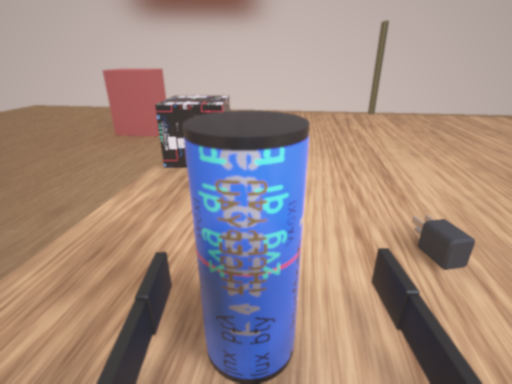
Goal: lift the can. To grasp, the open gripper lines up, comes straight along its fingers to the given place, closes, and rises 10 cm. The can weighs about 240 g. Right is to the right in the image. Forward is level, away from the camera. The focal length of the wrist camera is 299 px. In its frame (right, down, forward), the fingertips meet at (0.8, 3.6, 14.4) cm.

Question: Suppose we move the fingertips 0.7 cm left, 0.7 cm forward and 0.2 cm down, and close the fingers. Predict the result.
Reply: It's held firmly, and lifts cleanly.
